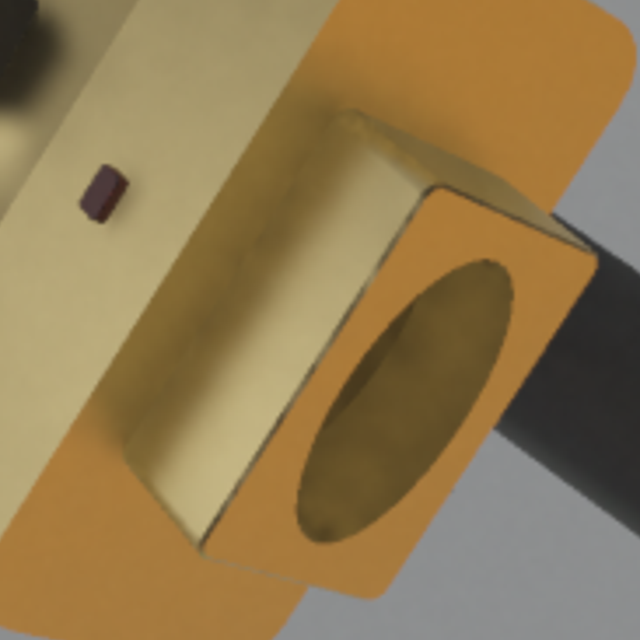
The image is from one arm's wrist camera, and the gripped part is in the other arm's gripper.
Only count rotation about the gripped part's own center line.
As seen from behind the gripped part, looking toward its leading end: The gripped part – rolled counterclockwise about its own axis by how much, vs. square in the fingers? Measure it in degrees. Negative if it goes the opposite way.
3

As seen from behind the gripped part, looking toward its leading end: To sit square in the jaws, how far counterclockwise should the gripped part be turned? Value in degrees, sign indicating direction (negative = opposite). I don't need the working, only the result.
-3

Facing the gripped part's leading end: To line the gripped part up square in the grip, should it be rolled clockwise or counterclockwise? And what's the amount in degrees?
counterclockwise, 3 degrees
